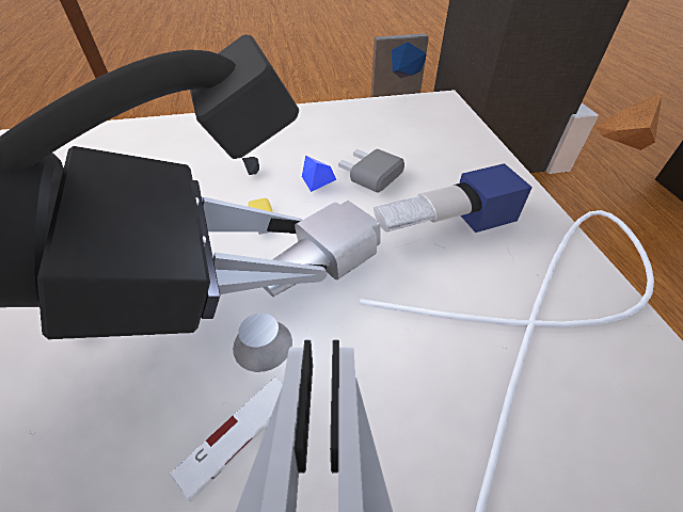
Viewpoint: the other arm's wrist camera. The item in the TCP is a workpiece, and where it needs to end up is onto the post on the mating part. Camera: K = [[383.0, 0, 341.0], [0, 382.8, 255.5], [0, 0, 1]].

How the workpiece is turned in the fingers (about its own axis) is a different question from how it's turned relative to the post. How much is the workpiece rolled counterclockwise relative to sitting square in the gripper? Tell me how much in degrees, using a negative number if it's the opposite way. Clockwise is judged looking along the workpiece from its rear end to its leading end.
1
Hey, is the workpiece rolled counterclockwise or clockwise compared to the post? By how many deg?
Counterclockwise, 2 deg
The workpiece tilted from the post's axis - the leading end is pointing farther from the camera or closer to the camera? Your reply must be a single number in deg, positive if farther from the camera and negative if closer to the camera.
12
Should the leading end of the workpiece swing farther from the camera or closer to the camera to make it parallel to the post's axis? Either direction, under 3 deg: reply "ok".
Closer
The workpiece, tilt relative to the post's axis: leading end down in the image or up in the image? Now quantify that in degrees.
Up, 15 deg
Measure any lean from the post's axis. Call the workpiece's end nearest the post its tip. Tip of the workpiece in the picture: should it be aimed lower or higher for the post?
lower
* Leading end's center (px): (363, 221)
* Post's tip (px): (380, 219)
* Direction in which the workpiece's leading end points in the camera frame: [0.77, -0.50, 0.40]
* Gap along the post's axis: 11.4 mm
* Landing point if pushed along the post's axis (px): (378, 218)
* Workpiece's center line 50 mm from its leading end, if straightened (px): (294, 239)
